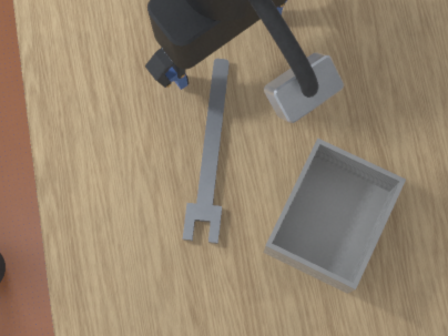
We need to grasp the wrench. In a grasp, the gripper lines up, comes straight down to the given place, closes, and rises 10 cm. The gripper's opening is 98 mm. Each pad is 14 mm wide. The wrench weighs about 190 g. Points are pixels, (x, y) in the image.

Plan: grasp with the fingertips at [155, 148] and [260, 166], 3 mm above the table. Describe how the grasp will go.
It's held firmly, and lifts cleanly.
